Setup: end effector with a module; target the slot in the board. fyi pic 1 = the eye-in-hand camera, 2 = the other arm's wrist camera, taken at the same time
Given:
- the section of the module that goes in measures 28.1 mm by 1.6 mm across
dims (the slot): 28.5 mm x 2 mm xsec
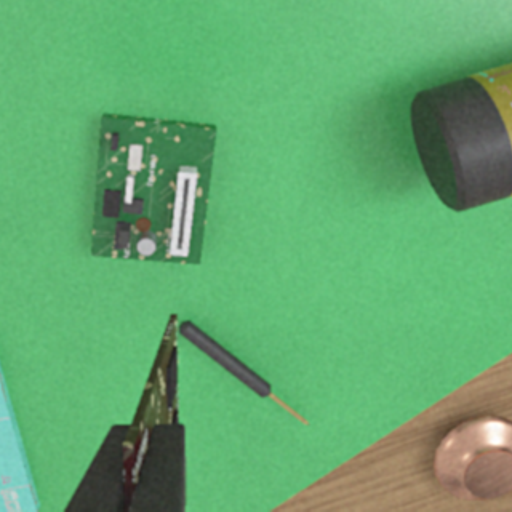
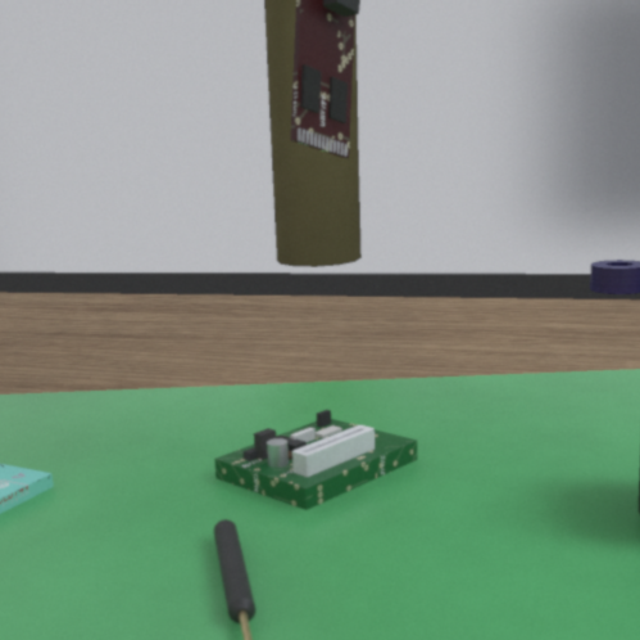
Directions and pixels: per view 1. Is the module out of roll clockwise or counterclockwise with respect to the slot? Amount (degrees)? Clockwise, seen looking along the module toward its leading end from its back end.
Counterclockwise, 8°

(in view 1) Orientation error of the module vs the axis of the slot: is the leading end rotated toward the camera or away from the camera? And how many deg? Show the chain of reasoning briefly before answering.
Leading end at (175, 372)
20 mm back along its center line: (164, 412)
If it were straight, that would be at (172, 434)
The difference has a component of 19.5 px toward the camera
At about 4.14 px/mm, that's 19.5 / 4.14 = 4.7 mm
Its back end leans asin(4.7 / 20) = 14° that way, so its leading end points away from the camera
Answer: Away, 14°

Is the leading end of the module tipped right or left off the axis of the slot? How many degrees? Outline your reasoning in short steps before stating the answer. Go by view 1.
Leading end at (175, 372)
20 mm back along its center line: (164, 412)
If it were straight, that would be at (172, 434)
The difference has a component of 8.8 px left
At about 4.94 px/mm, that's 8.8 / 4.94 = 1.8 mm
Its back end leans asin(1.8 / 20) = 5° that way, so its leading end points right
Answer: Right, 5°
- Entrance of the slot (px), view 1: (183, 214)
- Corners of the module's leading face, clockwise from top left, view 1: (170, 313), (177, 313), (179, 432), (172, 432)
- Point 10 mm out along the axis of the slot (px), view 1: (182, 226)
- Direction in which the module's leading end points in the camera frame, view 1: [0.00, -0.03, 1.00]
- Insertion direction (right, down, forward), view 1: [-0.08, -0.27, 0.96]
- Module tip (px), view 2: (320, 150)
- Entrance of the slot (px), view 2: (334, 439)
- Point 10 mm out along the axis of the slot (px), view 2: (333, 410)
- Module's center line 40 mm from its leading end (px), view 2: (326, 15)
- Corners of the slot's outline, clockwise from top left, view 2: (301, 450), (360, 427), (365, 429), (306, 452)
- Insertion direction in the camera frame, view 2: [0.05, 0.97, 0.26]
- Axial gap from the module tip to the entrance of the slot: 91.6 mm
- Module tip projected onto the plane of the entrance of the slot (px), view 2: (331, 440)
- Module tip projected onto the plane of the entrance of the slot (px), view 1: (181, 216)
